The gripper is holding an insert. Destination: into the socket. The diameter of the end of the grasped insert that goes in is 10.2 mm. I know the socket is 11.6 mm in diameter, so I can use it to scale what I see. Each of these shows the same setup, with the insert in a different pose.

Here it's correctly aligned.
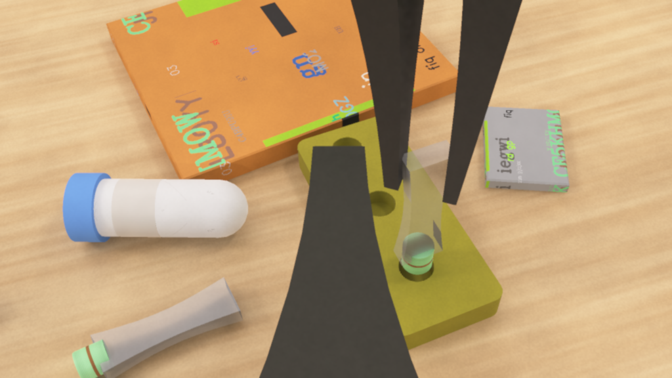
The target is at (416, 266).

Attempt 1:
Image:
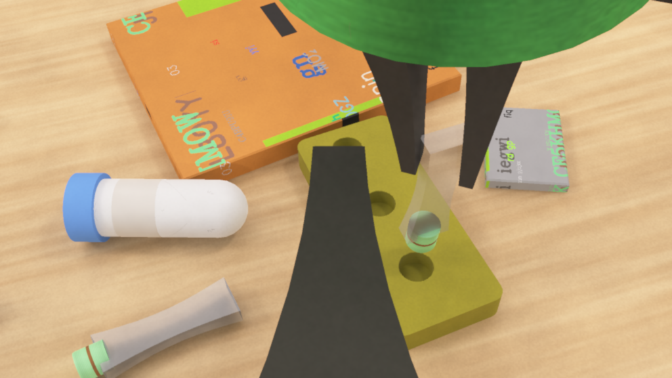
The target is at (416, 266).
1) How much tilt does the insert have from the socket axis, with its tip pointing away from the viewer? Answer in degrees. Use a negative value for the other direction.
3

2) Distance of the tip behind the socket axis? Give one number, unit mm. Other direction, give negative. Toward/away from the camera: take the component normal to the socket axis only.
4.3
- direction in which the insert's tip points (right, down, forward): [-0.05, 0.58, 0.82]

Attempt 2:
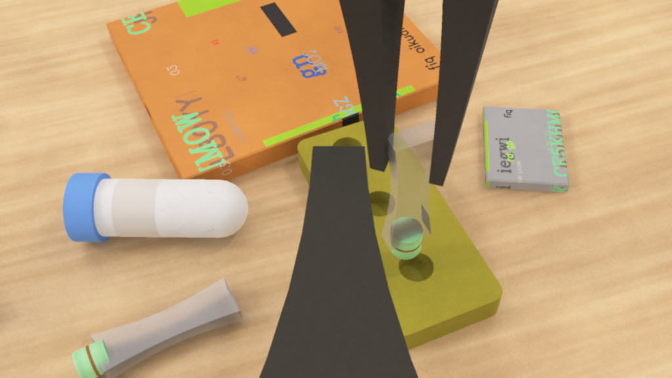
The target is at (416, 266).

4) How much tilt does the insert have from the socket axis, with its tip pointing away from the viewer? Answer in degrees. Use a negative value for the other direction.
0

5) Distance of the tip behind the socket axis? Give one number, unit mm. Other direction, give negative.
1.4
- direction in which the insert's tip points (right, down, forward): [0.02, 0.63, 0.77]

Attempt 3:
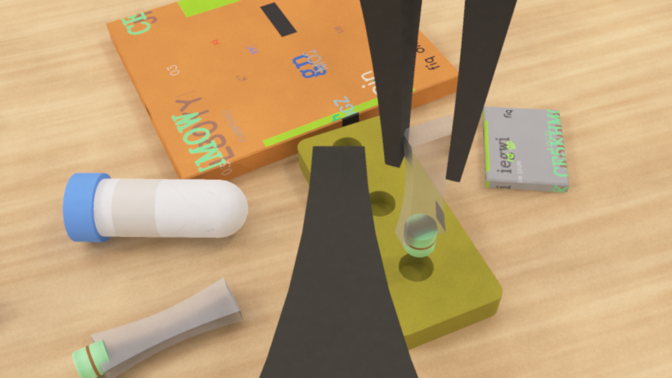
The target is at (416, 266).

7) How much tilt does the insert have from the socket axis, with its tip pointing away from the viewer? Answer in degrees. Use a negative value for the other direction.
0

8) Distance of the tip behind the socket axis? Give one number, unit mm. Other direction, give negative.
0.5
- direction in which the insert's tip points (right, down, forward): [0.03, 0.63, 0.78]

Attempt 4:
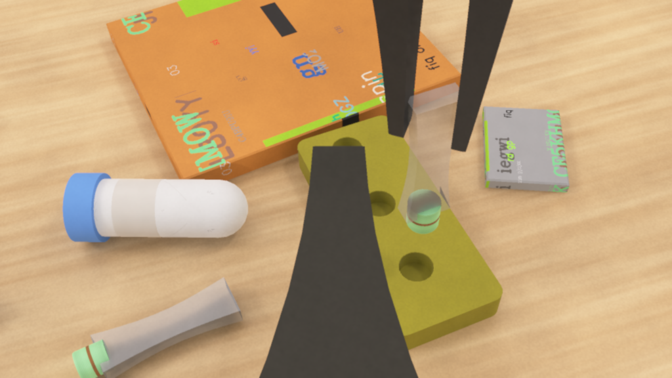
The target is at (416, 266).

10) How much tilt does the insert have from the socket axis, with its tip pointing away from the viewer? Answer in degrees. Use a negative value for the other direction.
0

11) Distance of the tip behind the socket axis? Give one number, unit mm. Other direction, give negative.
2.9
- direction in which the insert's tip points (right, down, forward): [0.02, 0.63, 0.77]

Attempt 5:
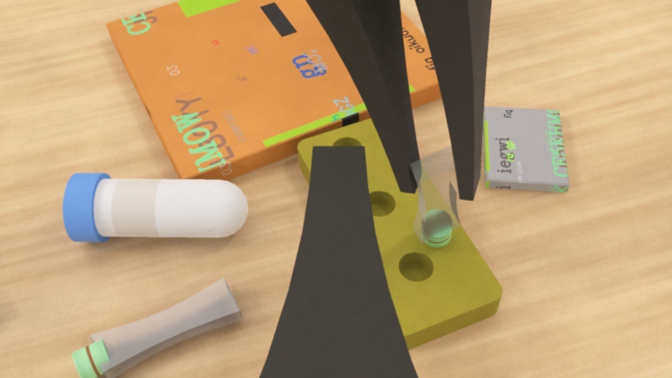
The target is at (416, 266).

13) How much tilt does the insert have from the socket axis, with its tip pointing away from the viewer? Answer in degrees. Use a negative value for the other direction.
14

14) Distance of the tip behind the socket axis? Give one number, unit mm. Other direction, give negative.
13.1
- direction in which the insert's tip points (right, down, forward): [0.11, 0.43, 0.90]

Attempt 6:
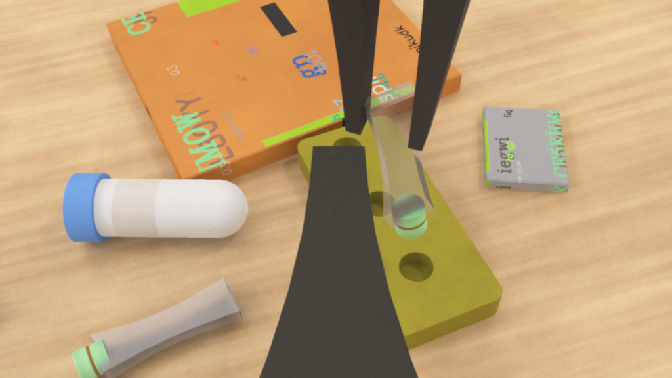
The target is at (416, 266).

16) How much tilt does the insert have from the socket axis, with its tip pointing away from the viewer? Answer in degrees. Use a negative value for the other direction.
-3

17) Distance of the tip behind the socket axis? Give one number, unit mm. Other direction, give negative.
1.5
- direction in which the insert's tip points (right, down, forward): [0.18, 0.68, 0.71]
